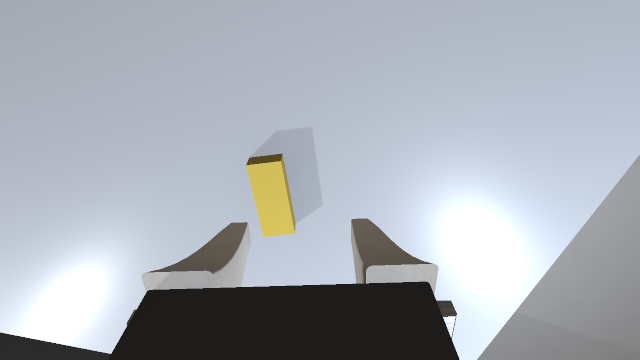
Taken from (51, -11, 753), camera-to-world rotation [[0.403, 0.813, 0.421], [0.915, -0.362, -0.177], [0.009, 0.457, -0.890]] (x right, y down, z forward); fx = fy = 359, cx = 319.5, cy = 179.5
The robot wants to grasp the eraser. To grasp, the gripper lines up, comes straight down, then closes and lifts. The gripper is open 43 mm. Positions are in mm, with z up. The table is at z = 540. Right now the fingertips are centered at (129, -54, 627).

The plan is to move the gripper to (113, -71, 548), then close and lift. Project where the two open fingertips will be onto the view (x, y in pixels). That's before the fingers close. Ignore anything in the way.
(233, 146) and (303, 143)

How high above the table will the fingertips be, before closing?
8 mm

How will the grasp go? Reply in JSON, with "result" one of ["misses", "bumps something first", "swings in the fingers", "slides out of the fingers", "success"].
{"result": "misses"}
